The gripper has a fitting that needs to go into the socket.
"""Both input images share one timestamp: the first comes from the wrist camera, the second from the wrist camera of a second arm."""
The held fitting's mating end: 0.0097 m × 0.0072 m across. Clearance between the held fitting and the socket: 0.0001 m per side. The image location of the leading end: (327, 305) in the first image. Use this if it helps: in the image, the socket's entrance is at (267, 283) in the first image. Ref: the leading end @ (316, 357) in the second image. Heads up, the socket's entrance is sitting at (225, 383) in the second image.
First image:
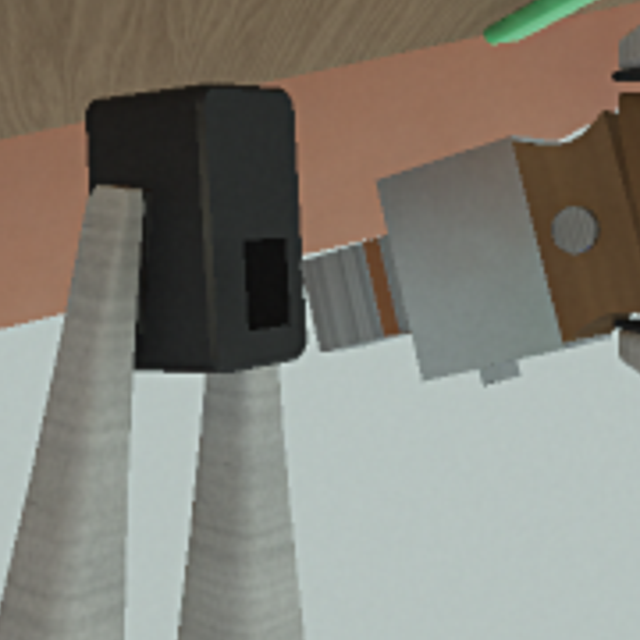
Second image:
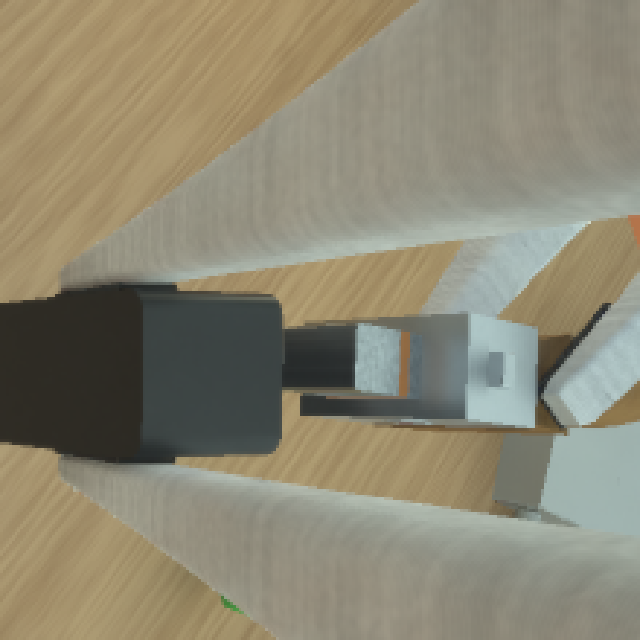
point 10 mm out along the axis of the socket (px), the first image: (339, 281)
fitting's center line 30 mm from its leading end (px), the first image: (587, 232)
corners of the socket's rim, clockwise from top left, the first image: (243, 240), (285, 237), (290, 324), (248, 331)
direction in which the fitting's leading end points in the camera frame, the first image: [-0.83, 0.28, 0.49]
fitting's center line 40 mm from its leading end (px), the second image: (500, 386)
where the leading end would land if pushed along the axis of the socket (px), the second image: (240, 356)
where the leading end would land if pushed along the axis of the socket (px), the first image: (251, 306)
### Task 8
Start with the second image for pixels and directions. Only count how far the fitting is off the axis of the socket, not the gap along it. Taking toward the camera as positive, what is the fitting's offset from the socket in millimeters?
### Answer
2.3 mm
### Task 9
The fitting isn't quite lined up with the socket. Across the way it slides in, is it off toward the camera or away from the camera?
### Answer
toward
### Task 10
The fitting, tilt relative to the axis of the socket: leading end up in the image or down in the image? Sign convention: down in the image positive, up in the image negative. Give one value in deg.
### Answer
-5
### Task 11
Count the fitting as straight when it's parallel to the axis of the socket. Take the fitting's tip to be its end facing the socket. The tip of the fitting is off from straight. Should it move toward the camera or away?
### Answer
away
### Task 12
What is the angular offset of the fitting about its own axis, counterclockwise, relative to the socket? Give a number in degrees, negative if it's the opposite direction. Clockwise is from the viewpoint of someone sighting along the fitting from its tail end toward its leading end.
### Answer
-1
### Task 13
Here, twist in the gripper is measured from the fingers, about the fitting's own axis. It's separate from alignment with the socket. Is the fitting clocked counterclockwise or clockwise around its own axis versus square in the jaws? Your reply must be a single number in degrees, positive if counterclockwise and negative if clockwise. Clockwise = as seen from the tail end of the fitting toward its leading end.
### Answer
-1
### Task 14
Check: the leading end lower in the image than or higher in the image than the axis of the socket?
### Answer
higher
